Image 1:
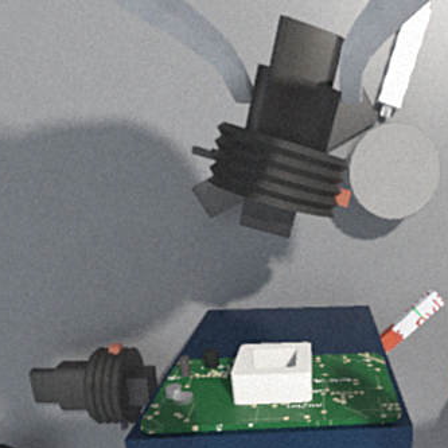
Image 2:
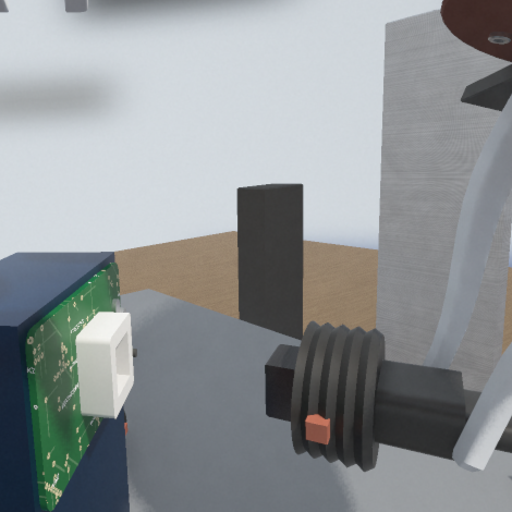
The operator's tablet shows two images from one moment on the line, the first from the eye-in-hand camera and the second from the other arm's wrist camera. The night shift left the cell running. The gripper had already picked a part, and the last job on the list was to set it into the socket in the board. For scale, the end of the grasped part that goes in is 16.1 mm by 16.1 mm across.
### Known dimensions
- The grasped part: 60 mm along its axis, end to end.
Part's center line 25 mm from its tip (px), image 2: (366, 396)

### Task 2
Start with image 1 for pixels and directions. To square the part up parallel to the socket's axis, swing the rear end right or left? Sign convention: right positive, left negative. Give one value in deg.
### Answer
-16

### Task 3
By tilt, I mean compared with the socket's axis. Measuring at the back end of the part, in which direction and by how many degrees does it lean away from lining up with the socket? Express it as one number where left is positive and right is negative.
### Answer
-16°
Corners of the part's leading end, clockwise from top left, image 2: (278, 345), (278, 390), (265, 414), (264, 365)
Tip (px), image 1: (266, 227)
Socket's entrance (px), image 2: (123, 362)

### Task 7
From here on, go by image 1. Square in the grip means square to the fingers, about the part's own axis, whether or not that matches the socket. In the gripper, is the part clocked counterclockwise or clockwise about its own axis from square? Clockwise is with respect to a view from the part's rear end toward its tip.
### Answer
Counterclockwise

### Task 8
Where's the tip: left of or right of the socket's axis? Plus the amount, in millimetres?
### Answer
0.2 mm right

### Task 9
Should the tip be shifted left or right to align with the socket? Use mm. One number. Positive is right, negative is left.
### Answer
-0.2
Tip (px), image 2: (272, 378)
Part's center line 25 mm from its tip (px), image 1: (284, 150)
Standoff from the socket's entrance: 46.2 mm
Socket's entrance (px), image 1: (273, 357)
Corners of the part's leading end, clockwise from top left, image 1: (245, 218), (289, 230), (288, 238), (240, 225)
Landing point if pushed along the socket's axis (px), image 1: (274, 355)
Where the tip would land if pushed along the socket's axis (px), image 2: (123, 368)

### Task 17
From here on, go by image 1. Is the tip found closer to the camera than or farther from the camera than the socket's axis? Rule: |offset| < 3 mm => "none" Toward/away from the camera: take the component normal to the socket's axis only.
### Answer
none
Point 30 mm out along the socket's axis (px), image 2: (216, 369)
